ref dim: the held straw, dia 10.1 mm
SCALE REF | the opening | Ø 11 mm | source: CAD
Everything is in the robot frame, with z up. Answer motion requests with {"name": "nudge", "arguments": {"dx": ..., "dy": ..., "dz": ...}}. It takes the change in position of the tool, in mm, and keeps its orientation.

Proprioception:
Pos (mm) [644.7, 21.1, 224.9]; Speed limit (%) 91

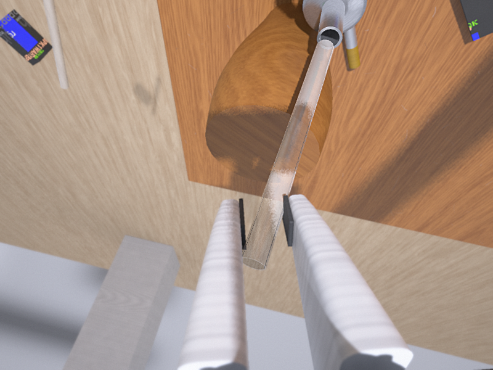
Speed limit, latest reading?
91%
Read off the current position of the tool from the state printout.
[644.7, 21.1, 224.9]
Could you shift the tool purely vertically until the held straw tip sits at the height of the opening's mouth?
{"name": "nudge", "arguments": {"dx": 0.0, "dy": 0.0, "dz": -4.5}}
